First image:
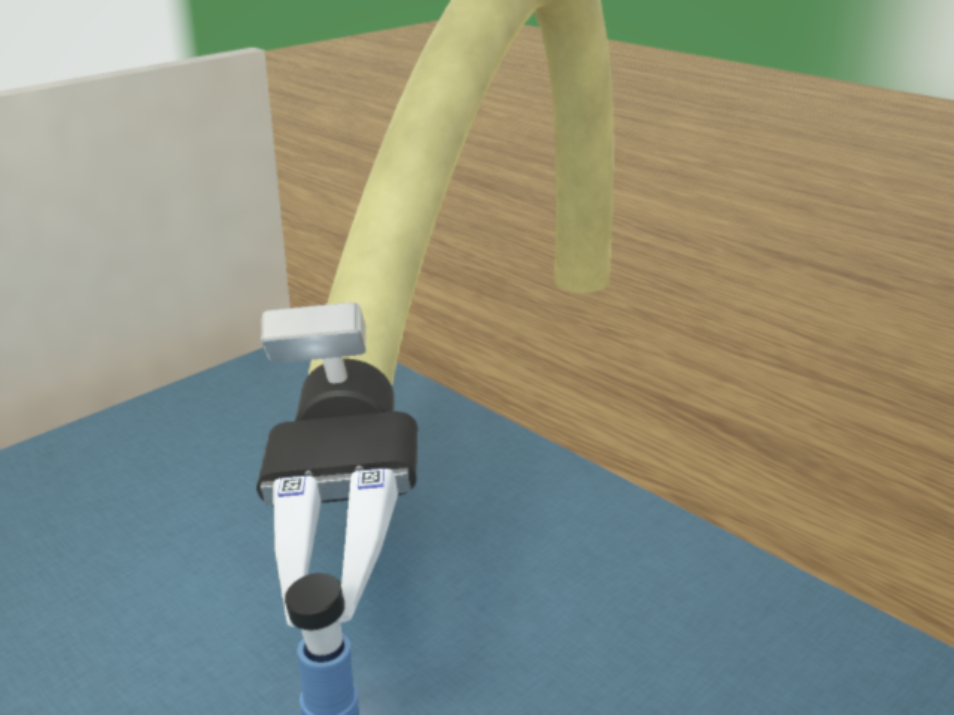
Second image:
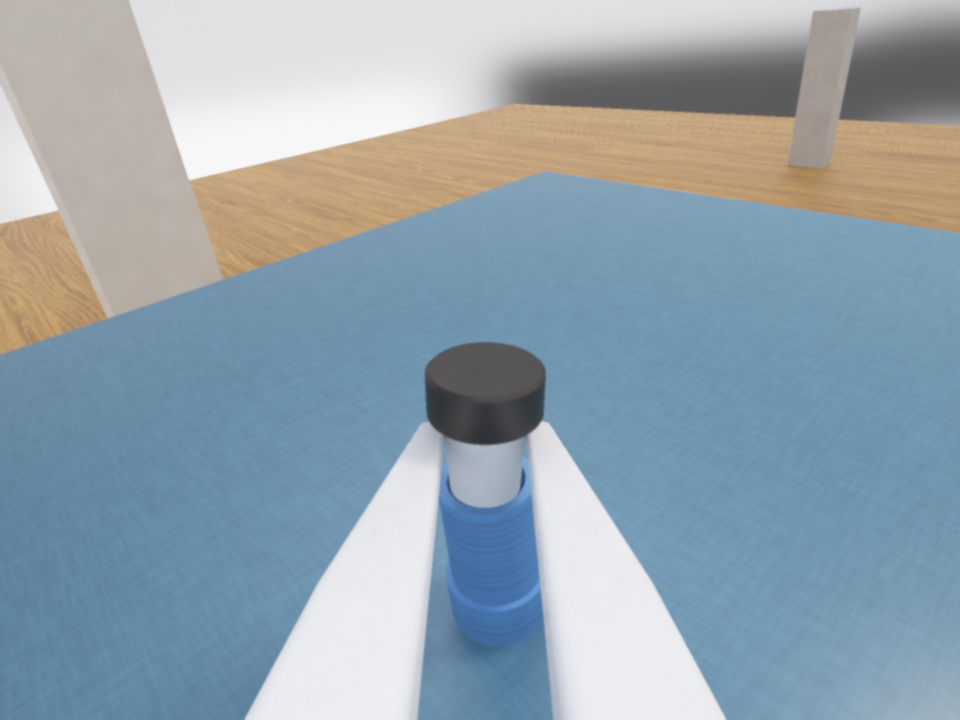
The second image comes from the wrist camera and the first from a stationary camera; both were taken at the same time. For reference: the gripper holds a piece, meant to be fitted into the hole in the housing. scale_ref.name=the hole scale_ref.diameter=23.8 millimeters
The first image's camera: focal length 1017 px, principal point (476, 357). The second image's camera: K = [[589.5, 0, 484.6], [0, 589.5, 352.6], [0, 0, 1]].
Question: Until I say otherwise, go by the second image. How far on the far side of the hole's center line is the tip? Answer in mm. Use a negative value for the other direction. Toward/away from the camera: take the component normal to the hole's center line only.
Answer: -3.6

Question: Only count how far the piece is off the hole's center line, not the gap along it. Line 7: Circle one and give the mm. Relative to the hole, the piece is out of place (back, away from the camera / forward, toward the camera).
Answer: Forward, toward the camera, 3.6 mm

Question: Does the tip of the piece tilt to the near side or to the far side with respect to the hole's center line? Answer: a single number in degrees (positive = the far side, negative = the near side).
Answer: -3

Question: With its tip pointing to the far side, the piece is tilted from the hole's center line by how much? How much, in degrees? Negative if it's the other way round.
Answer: -3

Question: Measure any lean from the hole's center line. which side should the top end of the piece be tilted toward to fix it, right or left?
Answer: left

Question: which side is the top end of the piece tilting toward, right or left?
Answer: right
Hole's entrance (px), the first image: (323, 647)
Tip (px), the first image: (324, 641)
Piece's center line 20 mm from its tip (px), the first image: (318, 616)
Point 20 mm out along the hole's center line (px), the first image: (321, 620)
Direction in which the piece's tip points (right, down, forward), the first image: [0.09, 0.85, 0.52]
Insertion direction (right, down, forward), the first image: [0.00, 0.88, 0.47]
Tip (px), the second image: (485, 483)
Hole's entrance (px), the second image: (486, 478)
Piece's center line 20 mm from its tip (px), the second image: (485, 426)
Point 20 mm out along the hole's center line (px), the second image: (479, 424)
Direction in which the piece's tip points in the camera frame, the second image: [0.00, 0.89, 0.46]
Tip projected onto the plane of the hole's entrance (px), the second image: (485, 486)
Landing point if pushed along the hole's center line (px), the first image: (324, 642)
